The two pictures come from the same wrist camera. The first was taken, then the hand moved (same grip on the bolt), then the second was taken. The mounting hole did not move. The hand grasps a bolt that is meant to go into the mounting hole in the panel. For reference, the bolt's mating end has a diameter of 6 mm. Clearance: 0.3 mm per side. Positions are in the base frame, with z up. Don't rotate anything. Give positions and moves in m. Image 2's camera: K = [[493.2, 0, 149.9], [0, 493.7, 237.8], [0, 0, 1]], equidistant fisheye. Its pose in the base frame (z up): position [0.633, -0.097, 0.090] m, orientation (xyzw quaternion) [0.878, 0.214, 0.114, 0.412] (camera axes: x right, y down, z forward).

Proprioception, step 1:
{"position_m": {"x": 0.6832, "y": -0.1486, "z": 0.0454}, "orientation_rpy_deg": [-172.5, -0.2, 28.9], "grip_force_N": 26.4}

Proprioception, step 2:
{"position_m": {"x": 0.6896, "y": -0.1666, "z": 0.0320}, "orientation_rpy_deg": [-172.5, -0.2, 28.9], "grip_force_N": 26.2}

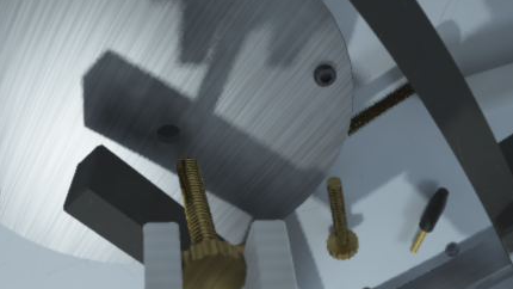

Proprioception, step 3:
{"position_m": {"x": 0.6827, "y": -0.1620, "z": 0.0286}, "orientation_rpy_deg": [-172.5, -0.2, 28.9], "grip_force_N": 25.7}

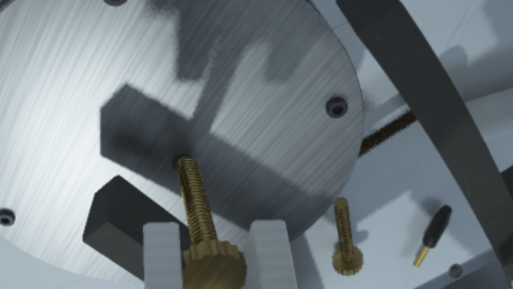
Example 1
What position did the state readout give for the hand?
{"x": 0.6827, "y": -0.1620, "z": 0.0286}
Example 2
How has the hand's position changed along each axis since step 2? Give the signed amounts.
{"x": -0.0069, "y": 0.0046, "z": -0.0034}
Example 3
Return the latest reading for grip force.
25.7 N
